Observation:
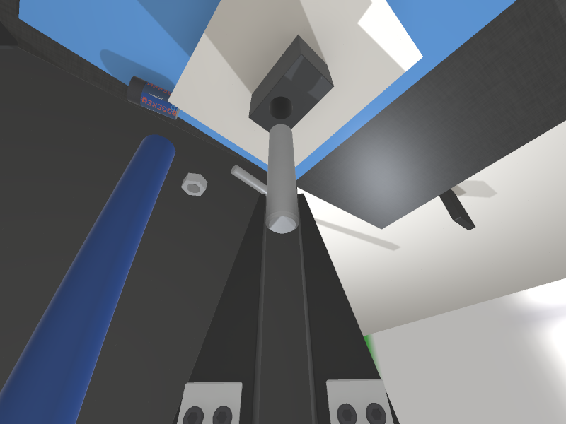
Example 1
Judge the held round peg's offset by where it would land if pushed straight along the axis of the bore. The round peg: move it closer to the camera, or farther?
Closer
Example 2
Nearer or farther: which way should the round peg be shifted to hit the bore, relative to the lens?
Nearer
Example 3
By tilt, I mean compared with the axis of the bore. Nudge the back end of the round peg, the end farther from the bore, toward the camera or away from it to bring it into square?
Away from it
